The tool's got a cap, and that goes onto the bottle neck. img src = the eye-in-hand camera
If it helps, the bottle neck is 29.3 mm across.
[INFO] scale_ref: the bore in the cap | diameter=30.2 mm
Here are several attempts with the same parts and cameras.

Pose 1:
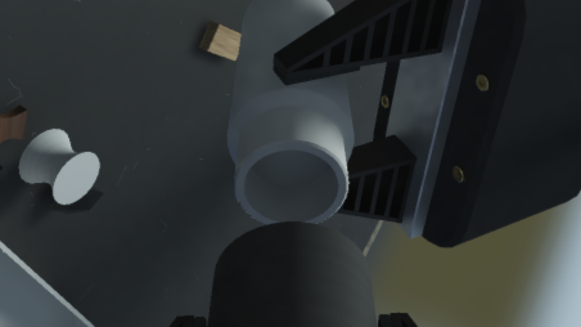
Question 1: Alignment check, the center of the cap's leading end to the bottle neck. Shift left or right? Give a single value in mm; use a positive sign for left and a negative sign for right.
0.0

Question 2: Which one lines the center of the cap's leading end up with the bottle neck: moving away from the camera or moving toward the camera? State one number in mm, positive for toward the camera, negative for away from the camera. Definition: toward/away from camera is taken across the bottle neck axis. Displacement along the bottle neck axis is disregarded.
0.0

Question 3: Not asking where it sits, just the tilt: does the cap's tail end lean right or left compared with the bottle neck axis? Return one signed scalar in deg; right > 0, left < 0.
0
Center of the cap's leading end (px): [291, 278]

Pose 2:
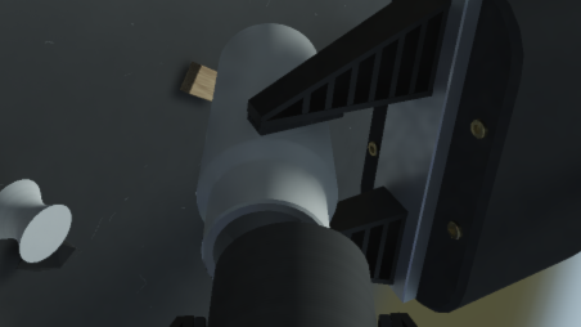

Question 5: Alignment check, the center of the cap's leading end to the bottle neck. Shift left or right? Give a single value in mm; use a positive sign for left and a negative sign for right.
+5.5

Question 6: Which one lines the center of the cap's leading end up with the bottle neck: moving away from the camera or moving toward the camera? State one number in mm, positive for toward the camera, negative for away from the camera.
0.0

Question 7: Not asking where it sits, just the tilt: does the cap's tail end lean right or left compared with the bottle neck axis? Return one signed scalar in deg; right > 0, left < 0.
-1
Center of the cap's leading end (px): [291, 278]

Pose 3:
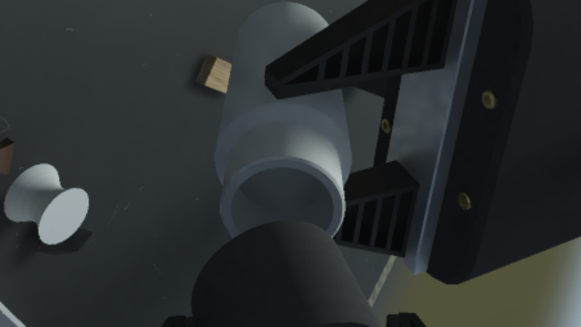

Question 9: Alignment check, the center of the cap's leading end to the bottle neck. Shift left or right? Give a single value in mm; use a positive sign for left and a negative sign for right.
-2.6

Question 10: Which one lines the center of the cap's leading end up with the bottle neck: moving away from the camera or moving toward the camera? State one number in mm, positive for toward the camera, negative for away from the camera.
+6.5

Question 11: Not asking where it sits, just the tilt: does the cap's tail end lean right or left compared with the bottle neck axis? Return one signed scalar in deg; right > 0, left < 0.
+19
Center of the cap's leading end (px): [268, 284]

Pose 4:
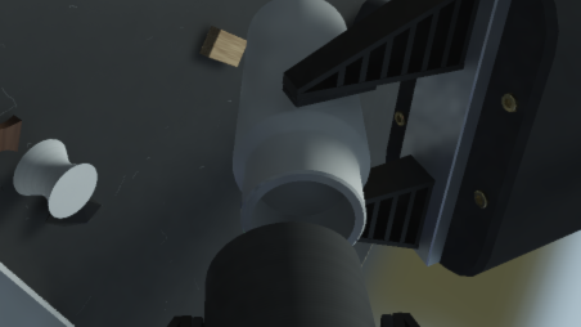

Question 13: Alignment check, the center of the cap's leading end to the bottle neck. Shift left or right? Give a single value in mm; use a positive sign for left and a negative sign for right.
-4.4

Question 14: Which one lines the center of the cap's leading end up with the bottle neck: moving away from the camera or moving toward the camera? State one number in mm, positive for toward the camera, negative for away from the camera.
+2.7

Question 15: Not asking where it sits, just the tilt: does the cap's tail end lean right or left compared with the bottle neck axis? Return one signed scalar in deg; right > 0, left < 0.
+5
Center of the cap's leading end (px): [284, 278]

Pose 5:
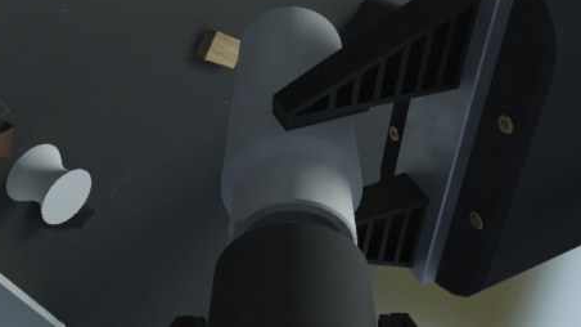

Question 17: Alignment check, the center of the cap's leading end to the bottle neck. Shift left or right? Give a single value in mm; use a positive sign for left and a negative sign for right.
-0.2

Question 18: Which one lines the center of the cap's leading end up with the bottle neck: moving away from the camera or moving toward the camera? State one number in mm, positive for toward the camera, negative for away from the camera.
0.0

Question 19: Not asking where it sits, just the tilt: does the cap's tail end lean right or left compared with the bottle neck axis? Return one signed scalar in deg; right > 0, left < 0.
0
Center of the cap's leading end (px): [291, 278]

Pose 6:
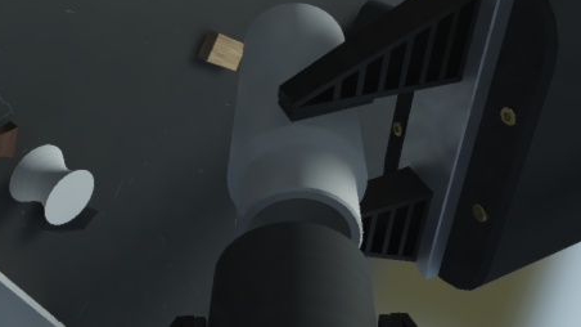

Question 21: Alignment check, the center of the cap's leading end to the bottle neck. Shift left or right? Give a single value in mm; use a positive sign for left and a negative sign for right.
-1.6

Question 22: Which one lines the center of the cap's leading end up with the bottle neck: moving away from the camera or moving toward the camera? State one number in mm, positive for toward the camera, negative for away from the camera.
+1.2

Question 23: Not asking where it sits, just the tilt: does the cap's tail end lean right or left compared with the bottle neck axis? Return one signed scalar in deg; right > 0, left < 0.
0
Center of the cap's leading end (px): [291, 278]

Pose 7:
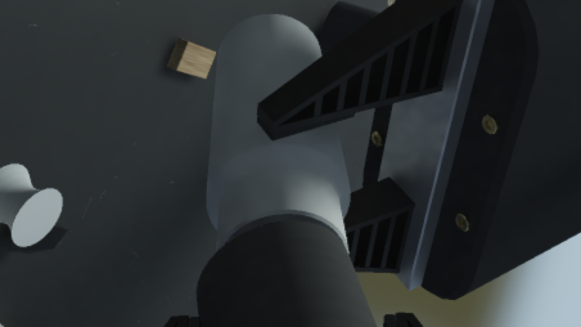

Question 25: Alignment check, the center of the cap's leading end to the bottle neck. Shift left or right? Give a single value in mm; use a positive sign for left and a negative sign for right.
-2.0

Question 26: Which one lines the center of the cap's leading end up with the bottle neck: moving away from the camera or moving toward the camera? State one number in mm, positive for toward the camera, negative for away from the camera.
+0.1

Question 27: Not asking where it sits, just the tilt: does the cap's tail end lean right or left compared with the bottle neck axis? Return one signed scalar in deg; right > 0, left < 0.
+9
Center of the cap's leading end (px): [274, 280]
